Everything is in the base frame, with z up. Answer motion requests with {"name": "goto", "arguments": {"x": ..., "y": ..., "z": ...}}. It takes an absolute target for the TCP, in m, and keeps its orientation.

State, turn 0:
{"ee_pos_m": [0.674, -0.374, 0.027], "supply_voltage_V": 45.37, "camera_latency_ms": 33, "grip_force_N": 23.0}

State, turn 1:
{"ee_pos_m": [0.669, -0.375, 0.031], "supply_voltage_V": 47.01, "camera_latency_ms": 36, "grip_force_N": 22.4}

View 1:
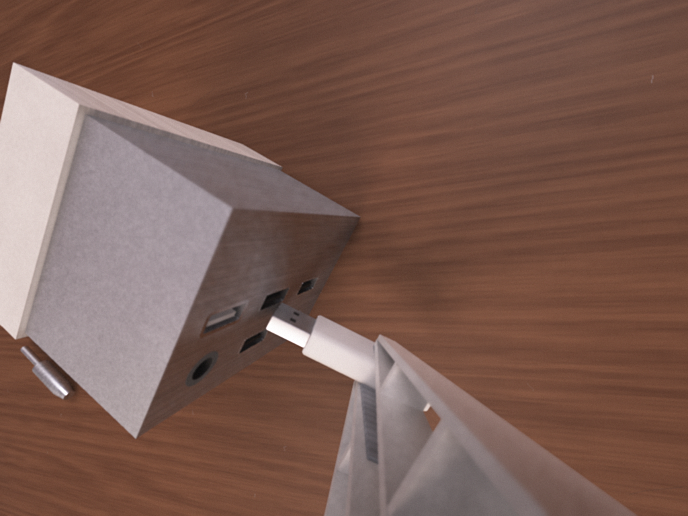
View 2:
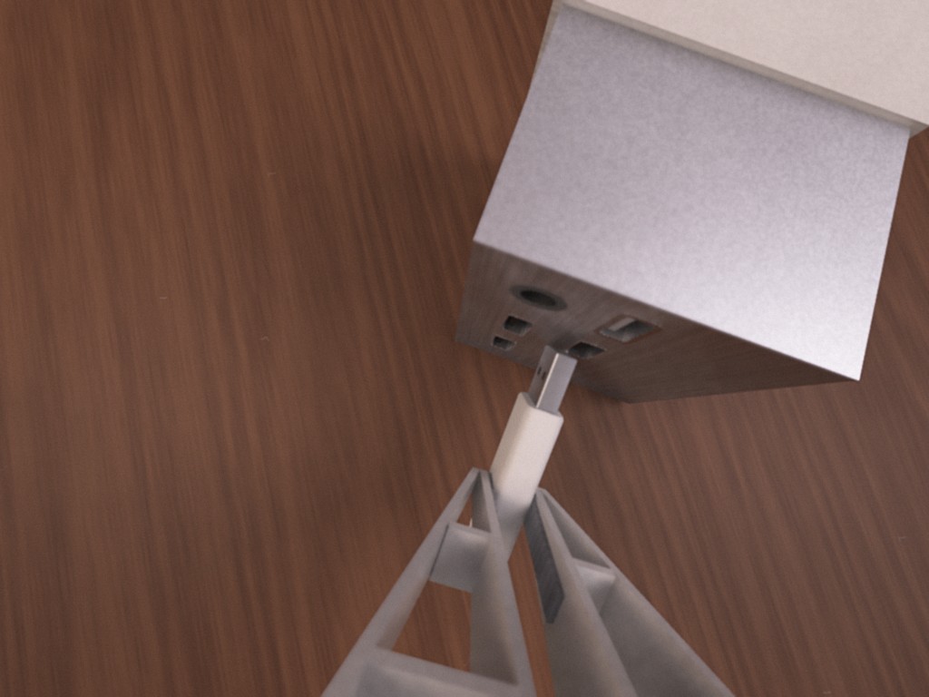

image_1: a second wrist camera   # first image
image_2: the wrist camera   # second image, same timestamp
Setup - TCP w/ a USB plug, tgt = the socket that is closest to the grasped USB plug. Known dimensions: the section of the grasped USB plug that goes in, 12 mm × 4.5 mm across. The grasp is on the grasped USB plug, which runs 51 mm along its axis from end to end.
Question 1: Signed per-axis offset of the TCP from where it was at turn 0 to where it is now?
[-0.005, -0.001, 0.004]

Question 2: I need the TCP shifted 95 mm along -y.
{"name": "goto", "arguments": {"x": 0.669, "y": -0.470, "z": 0.031}}
